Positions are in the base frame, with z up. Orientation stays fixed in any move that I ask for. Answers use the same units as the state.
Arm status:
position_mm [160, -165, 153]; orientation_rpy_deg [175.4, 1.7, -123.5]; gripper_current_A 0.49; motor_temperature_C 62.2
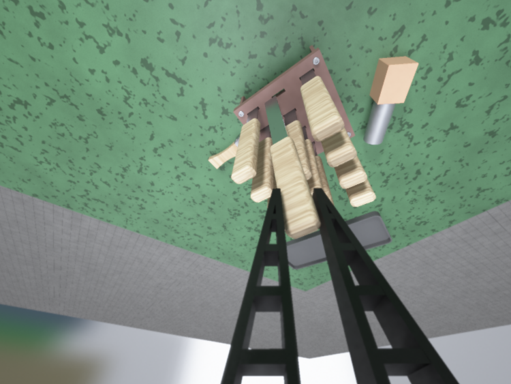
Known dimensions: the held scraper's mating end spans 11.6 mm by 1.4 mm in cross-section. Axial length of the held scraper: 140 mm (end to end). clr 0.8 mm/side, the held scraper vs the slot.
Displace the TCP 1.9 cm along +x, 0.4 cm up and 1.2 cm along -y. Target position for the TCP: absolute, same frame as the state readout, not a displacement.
[179, -177, 157]
